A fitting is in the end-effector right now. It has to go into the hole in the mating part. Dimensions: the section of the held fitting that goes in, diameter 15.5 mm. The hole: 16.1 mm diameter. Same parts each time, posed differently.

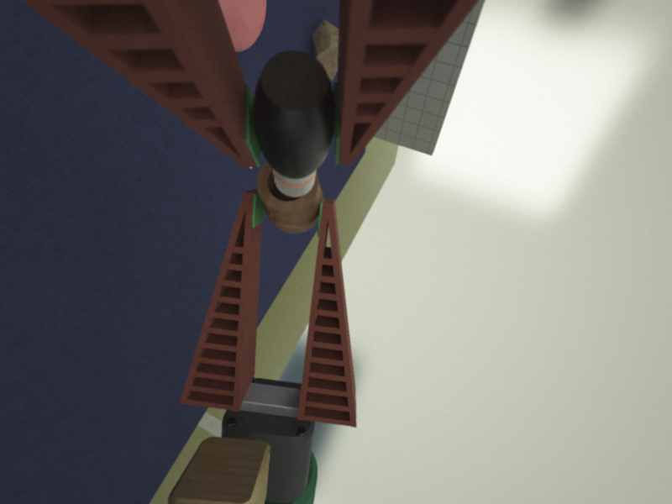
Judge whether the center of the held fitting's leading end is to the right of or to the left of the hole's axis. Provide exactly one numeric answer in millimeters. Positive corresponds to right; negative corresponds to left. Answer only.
3.0

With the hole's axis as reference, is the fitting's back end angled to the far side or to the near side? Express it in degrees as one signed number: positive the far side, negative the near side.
-4

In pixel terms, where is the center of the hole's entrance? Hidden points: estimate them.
(287, 182)

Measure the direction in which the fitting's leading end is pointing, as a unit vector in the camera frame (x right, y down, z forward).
[-0.12, 0.15, 0.98]

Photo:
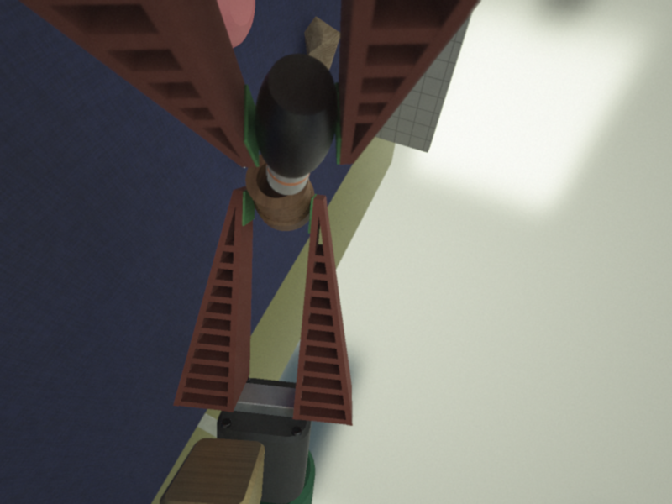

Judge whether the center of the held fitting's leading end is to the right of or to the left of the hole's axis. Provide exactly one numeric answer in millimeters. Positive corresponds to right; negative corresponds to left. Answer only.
4.1

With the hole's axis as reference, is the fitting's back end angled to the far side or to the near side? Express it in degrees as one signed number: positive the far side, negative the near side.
-7

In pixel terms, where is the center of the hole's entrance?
(277, 178)

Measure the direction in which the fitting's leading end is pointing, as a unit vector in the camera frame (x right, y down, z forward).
[-0.20, 0.13, 0.97]

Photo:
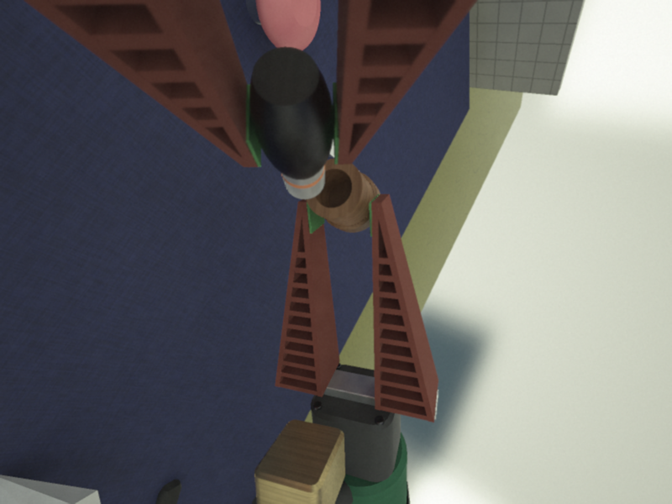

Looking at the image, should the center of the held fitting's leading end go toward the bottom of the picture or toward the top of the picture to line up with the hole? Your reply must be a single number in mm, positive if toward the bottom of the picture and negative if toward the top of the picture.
1.4

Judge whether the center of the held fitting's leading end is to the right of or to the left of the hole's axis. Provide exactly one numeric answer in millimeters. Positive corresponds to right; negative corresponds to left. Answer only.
-8.4

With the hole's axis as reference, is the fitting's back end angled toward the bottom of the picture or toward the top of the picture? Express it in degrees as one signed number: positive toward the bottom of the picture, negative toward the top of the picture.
-5

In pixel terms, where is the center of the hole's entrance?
(332, 188)

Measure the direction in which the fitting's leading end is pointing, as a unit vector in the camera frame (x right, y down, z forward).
[-0.02, 0.19, 0.98]

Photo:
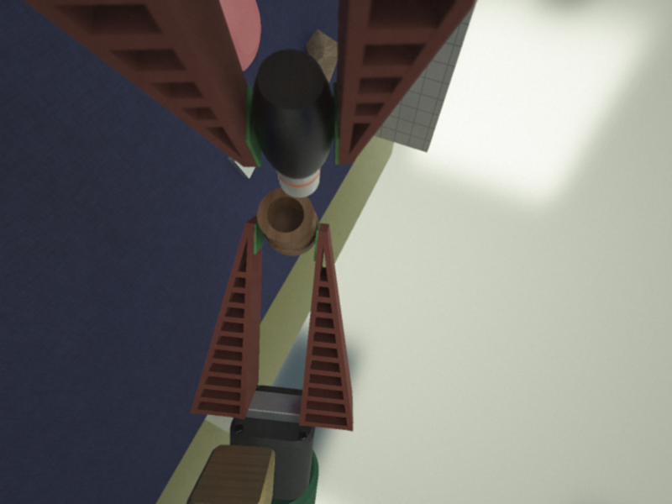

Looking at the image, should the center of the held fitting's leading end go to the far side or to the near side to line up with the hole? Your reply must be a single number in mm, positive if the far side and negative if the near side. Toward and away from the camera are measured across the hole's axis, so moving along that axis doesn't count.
-6.5

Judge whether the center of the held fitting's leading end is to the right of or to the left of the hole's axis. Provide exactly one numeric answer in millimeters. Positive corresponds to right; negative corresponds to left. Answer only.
9.9

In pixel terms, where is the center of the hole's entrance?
(285, 214)

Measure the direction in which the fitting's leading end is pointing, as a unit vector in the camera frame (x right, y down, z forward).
[-0.08, 0.16, 0.98]

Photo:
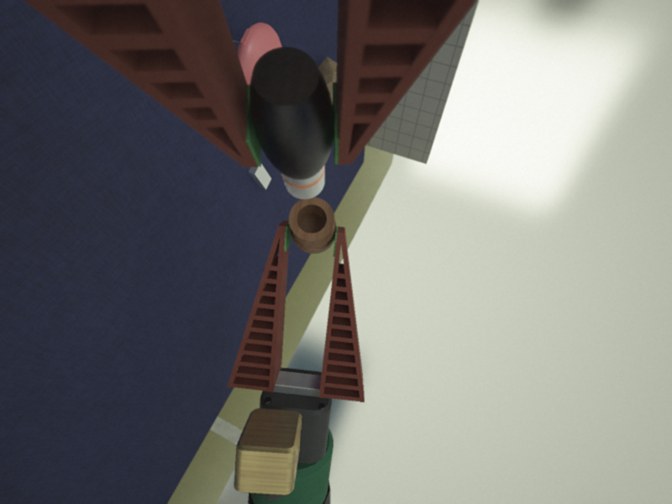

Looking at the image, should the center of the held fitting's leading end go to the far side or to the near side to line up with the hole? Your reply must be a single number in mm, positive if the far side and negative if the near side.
0.0

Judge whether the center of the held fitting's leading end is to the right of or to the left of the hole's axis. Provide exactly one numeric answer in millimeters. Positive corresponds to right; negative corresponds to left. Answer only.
0.0

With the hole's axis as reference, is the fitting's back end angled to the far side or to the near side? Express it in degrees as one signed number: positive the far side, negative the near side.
0

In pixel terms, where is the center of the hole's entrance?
(311, 218)

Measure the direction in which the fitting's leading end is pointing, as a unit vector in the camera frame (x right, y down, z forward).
[-0.02, 0.19, 0.98]

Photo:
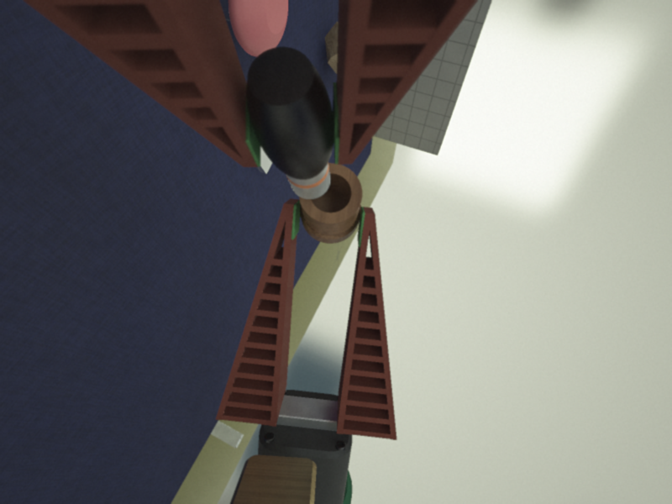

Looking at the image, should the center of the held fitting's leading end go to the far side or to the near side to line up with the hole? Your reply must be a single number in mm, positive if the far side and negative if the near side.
-5.1

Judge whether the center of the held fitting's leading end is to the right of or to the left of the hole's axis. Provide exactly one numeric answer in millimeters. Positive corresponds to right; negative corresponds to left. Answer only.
-7.5

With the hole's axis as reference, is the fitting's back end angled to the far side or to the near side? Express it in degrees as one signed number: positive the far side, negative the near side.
0

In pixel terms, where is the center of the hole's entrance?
(330, 192)

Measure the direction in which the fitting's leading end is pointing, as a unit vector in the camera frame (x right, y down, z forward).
[0.04, 0.19, 0.98]
